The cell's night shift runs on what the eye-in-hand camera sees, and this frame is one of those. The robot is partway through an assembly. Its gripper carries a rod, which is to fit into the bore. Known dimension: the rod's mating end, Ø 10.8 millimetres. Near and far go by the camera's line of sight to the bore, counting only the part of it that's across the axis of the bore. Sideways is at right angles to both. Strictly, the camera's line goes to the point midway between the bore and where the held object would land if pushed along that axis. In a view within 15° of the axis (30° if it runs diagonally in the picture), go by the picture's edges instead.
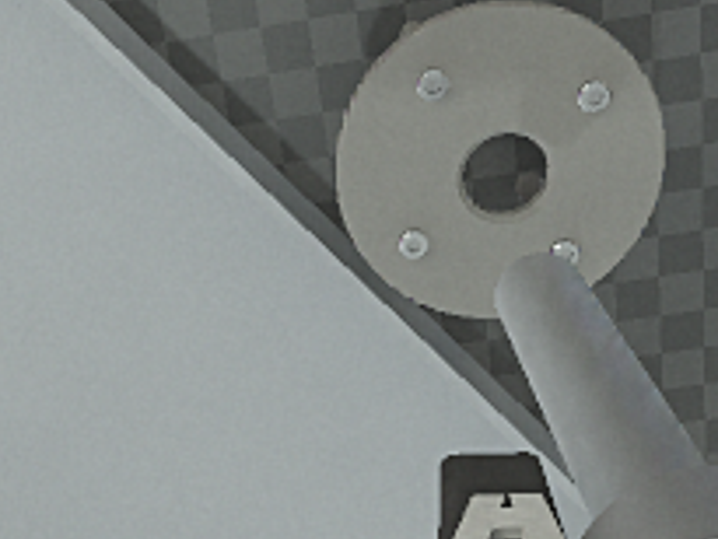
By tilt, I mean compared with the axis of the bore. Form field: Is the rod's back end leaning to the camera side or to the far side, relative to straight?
The back end leans 2° to the camera side.
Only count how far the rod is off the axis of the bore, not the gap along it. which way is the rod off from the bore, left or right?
left
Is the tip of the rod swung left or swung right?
It's swung left.
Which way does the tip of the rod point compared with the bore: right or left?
Left
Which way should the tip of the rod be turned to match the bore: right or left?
Right
